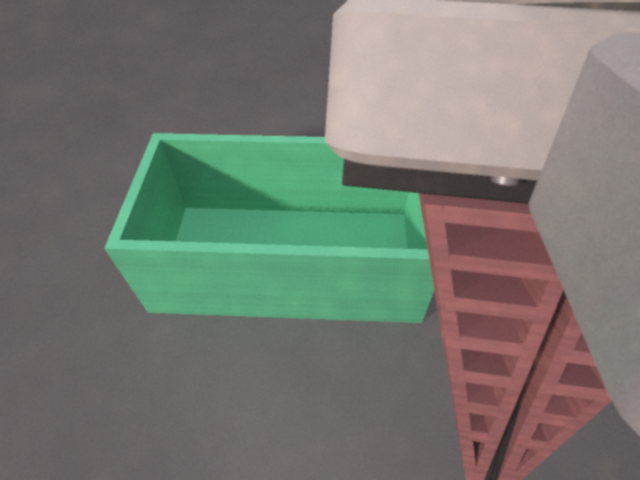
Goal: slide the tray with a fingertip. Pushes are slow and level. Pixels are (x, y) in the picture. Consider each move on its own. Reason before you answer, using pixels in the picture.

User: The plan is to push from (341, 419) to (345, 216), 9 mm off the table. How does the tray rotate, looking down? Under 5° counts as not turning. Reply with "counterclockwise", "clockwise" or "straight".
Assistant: Center of mass: (286, 233)
Looking along the push, its line passes 26 mm right of the center of mass.
Pushing on the right turns it counterclockwise.
Answer: counterclockwise

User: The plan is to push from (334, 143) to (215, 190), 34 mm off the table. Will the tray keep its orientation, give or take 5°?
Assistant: Center of mass: (286, 233)
Looking along the push, its line passes 26 mm right of the center of mass.
Pushing on the right turns it counterclockwise.
Answer: No.

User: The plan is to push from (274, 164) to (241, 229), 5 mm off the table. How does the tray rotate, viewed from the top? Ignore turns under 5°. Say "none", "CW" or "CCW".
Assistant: Center of mass: (286, 233)
Looking along the push, its line passes 26 mm right of the center of mass.
Pushing on the right turns it counterclockwise.
Answer: CCW
